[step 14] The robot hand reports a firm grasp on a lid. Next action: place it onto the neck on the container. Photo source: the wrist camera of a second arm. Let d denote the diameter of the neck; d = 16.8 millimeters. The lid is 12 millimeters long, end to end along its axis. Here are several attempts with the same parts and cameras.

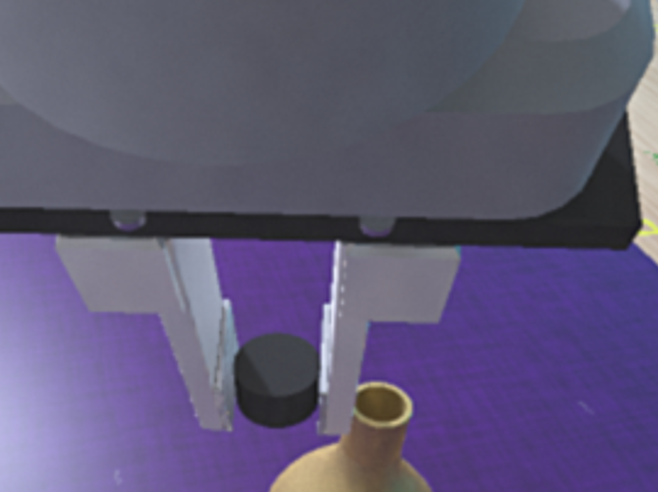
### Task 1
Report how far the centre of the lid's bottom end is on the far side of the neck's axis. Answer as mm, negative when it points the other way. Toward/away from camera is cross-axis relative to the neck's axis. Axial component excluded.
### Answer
-5

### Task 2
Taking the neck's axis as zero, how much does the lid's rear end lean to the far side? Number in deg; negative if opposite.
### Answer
-5

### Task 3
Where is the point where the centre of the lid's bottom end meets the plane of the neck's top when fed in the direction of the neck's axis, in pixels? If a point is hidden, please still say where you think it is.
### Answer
(277, 400)

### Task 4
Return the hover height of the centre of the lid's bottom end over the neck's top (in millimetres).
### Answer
1 mm

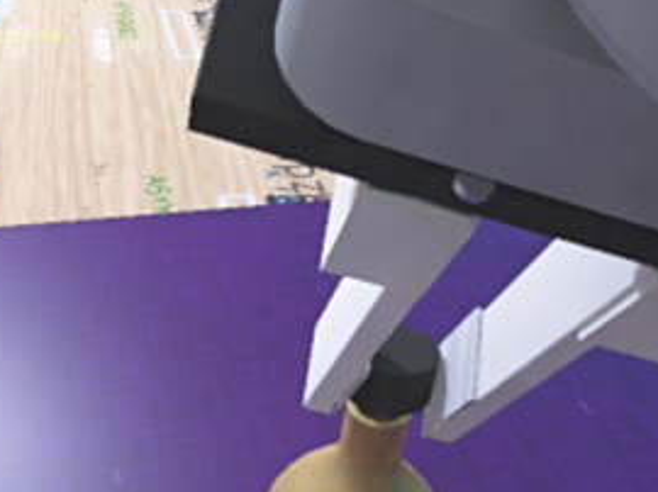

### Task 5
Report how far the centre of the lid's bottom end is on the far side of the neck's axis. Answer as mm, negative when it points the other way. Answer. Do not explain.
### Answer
-5

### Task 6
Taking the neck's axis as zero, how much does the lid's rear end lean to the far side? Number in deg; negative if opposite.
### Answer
6

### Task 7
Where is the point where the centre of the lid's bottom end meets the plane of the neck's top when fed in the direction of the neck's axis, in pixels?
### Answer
(380, 418)

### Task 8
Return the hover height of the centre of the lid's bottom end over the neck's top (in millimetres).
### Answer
9 mm

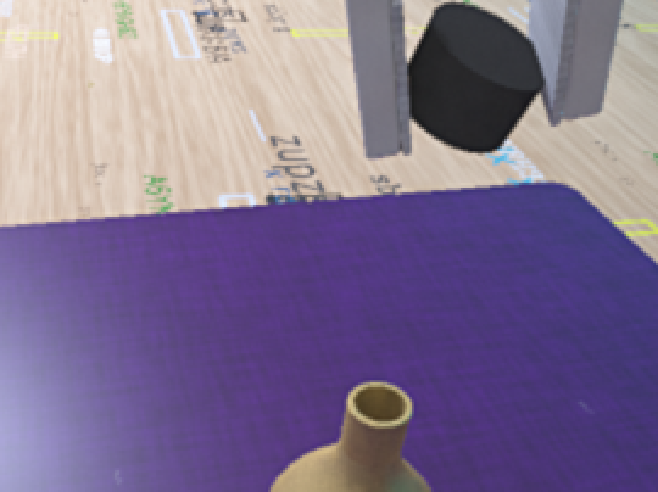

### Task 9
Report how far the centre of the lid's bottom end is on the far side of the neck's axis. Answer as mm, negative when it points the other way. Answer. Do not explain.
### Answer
-3

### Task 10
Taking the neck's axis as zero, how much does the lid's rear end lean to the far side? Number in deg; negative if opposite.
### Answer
-8

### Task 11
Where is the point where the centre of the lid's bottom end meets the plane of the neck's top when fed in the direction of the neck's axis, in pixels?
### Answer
(381, 411)

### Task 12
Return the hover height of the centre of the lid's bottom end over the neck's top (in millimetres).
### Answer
73 mm

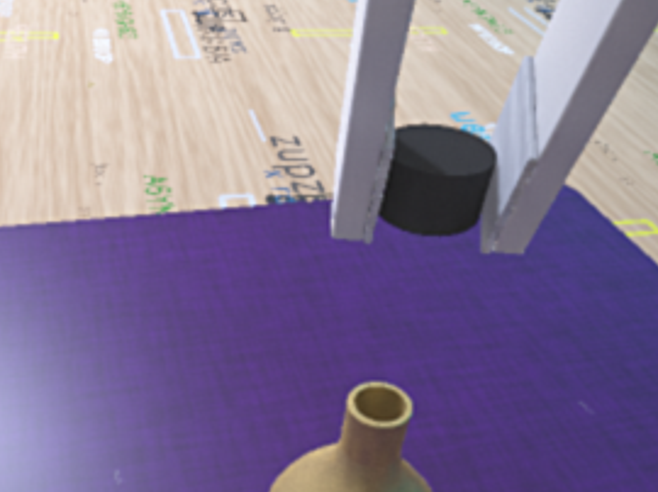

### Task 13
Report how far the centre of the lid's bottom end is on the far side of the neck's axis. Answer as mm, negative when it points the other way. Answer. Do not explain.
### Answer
0

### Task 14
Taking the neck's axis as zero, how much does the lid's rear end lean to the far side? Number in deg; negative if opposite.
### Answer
0

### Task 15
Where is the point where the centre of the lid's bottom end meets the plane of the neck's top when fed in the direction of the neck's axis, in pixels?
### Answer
(380, 403)

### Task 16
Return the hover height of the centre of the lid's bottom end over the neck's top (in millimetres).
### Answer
54 mm

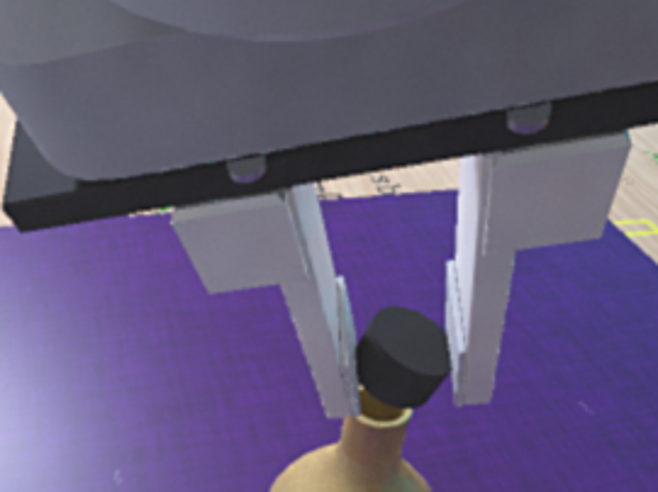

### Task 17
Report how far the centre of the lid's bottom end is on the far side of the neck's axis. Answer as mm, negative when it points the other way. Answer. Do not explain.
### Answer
-5

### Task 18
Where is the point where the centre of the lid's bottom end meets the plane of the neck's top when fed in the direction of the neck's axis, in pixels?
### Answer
(380, 416)

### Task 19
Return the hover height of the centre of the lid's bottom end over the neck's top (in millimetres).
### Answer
14 mm

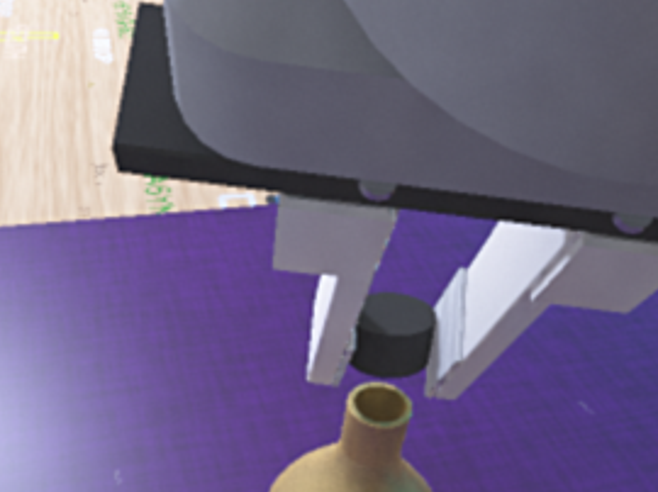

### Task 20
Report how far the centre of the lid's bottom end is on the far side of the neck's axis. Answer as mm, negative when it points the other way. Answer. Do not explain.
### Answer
6

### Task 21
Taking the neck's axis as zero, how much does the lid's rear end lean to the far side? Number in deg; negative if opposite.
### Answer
7

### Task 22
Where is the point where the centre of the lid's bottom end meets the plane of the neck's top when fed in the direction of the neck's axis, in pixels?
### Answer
(378, 388)

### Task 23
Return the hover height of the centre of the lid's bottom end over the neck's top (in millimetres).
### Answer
11 mm

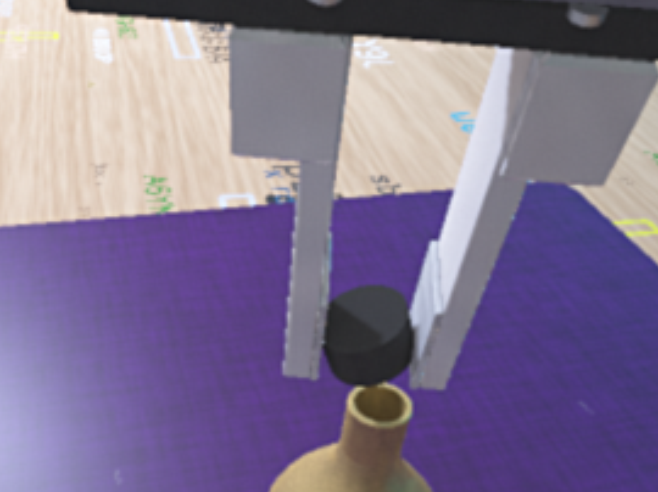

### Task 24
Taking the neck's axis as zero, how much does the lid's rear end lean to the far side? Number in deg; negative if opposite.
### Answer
-10

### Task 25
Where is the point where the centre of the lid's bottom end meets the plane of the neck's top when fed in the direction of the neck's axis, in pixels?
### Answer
(362, 401)

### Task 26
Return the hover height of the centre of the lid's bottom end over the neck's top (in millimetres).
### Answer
16 mm

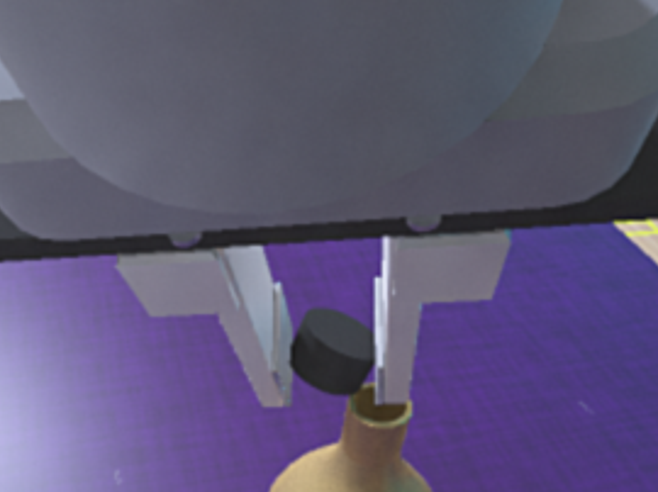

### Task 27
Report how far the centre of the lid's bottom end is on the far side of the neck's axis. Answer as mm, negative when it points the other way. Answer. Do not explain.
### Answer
5

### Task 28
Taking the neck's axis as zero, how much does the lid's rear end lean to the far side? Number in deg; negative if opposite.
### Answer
11

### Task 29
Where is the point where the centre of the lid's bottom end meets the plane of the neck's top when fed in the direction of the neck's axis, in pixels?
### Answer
(322, 381)

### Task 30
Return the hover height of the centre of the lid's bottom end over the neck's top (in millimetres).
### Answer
4 mm
